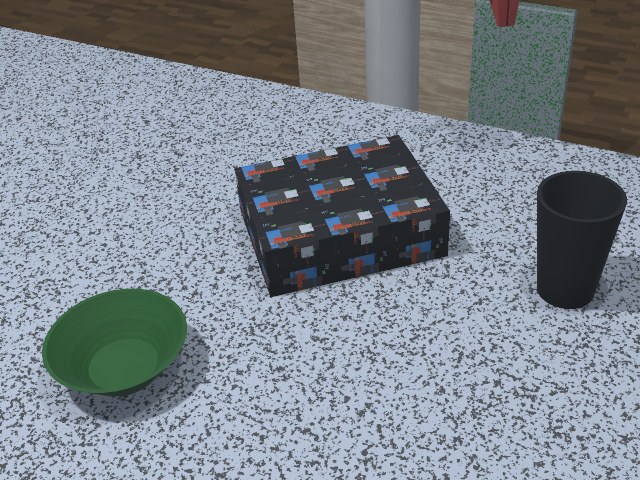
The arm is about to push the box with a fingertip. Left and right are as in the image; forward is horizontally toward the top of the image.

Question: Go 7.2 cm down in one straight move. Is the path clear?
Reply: Yes
